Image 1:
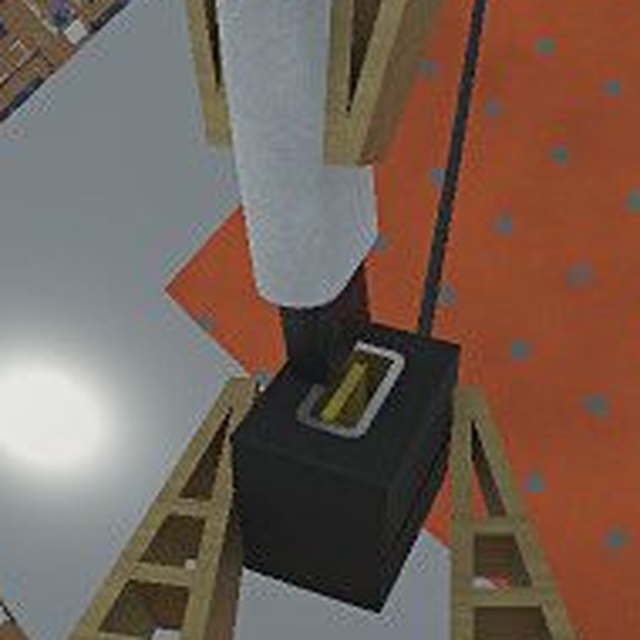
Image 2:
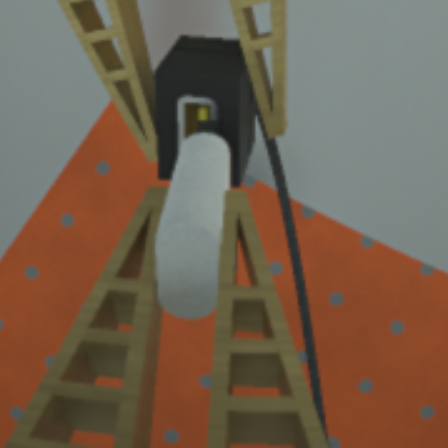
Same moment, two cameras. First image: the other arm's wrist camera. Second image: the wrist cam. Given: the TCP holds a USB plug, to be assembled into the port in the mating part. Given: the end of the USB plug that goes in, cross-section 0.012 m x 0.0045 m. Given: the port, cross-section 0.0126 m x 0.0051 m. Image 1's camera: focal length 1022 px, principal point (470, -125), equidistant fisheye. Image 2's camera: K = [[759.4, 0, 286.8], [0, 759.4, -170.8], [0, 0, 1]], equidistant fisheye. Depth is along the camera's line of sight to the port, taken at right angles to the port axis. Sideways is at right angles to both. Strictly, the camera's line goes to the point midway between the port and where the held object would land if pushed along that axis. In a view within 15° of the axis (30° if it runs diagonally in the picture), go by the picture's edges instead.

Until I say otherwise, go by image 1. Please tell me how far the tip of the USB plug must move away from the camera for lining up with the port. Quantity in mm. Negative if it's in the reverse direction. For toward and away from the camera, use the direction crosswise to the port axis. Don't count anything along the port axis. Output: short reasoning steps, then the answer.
Image 1: leading end at (332, 350), port at (352, 387)
Image 2: leading end at (210, 147), port at (197, 131)
Let g be the gap along the axis, d the offset away from image 1's camera, and s the offset to the right in image 1
s ≈ -2.3 mm
In image 1 it looks 4.0 mm out along the axis: 0.74 g + 0.67 d + 0.01 s = 4.0
In image 2 it looks 3.6 mm across the axis (right is positive): 0.7 d - 0.71 s = 3.6
Solving: g = 2.9 mm, d = 2.8 mm
So: -2.8
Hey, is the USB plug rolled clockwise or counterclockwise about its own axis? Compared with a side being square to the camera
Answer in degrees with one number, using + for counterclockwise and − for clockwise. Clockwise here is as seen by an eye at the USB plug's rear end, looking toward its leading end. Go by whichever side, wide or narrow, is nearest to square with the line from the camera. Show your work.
Across its leading end, its midline runs from (313, 346) to (351, 354)
Square to the camera, that would run from (311, 352) to (353, 347)
So it's rolled about 28° clockwise
So: -28
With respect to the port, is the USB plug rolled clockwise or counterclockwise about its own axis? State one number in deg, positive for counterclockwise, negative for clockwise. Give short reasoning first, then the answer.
Across its leading end, its midline runs from (313, 346) to (351, 354)
Matched to the port, that would run from (313, 346) to (351, 354)
So it's rolled about 0°
So: 0
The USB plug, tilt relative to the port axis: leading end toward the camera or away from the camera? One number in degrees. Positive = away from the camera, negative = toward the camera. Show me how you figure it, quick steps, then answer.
If it were straight, the USB plug would be seen about 50° from end-on
It's seen about 50° from end-on
Its rear end leans 50 - 50 = 0°
So: 0
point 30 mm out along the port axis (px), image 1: (363, 146)
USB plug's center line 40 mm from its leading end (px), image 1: (290, 6)
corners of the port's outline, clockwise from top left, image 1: (352, 347), (395, 359), (353, 430), (306, 416)
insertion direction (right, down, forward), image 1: [-0.09, 0.97, 0.23]
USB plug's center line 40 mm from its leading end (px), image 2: (189, 258)
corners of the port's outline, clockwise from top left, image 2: (183, 101), (210, 104), (210, 161), (185, 158)
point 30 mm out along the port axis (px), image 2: (158, 210)
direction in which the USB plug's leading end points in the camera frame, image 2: [-0.02, -0.01, 1.00]
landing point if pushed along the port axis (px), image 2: (213, 141)
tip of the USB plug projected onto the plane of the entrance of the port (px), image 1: (331, 369)
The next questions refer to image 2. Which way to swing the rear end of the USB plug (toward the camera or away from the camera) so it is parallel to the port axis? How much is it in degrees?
away, 5 deg
